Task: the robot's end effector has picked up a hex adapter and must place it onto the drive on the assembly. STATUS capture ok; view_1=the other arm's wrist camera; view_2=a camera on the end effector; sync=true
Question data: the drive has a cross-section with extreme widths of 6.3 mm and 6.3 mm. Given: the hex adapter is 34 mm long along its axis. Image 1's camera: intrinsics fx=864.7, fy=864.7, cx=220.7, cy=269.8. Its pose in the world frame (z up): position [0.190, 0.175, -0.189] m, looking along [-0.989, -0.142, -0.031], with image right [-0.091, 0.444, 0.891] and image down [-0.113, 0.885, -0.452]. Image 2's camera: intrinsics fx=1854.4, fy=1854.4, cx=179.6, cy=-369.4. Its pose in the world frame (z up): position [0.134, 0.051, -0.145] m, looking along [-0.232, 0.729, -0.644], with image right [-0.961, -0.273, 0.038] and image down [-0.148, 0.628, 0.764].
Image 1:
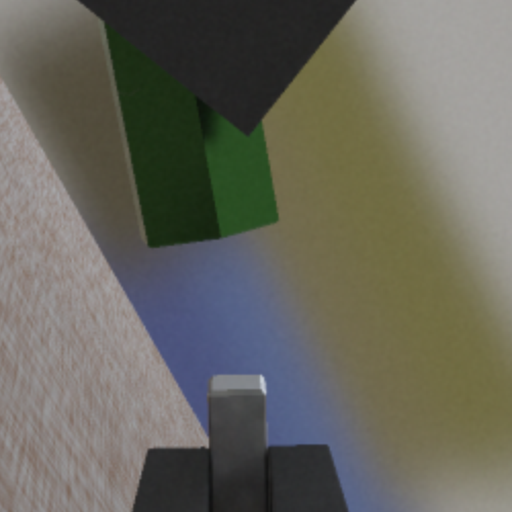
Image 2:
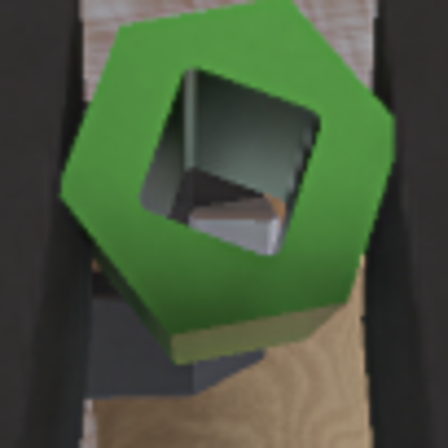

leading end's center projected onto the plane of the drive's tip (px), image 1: (213, 384)
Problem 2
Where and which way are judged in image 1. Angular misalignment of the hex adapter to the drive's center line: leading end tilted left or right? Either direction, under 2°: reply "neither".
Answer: right
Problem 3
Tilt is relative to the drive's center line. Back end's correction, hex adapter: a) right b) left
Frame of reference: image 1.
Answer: a
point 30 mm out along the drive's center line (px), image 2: (234, 299)
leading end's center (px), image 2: (219, 236)
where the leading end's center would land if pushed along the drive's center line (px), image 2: (220, 222)
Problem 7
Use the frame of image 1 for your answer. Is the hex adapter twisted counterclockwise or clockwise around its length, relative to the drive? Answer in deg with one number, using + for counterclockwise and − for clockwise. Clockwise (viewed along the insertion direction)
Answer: -19
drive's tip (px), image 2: (233, 259)
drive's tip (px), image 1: (236, 381)
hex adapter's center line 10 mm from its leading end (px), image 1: (191, 138)
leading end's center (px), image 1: (208, 232)
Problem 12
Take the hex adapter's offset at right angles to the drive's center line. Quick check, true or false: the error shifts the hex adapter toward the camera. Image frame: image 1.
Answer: True
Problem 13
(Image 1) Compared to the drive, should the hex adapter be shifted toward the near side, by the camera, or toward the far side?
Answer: Toward the far side, 0.9 mm.
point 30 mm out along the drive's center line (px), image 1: (229, 105)
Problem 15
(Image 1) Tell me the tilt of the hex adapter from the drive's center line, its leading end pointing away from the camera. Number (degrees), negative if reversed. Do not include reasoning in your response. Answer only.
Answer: -1
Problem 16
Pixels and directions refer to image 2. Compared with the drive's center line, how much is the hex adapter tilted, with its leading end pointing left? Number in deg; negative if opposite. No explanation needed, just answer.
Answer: 1
